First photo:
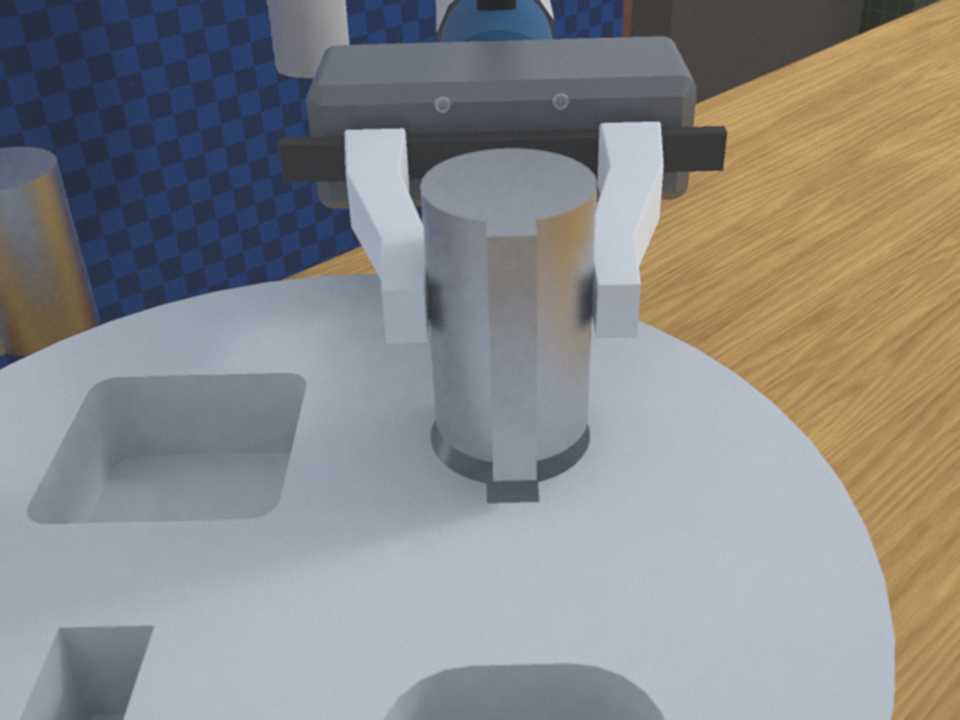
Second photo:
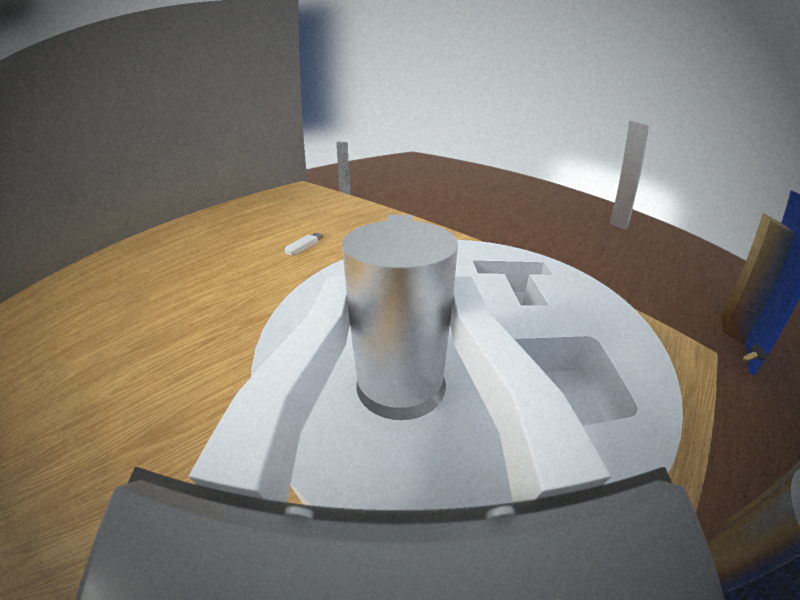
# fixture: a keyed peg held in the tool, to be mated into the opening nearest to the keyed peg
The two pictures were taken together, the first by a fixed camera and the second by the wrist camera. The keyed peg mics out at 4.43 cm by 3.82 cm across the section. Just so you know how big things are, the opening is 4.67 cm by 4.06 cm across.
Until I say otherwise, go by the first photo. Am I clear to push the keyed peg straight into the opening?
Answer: Yes. It's lined up and straight, so slide it straight in.
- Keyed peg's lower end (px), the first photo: (511, 414)
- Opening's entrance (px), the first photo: (510, 433)
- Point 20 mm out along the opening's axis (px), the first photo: (509, 368)
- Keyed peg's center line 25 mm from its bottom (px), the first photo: (510, 330)
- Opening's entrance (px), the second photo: (401, 383)
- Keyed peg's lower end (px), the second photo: (399, 373)
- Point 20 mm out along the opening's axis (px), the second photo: (401, 351)
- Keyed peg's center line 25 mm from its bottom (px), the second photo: (399, 329)
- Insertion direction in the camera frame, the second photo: [0.00, 0.83, 0.56]
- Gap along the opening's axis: 6 mm
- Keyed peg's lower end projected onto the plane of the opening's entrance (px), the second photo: (399, 382)
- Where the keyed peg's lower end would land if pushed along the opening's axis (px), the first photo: (512, 434)
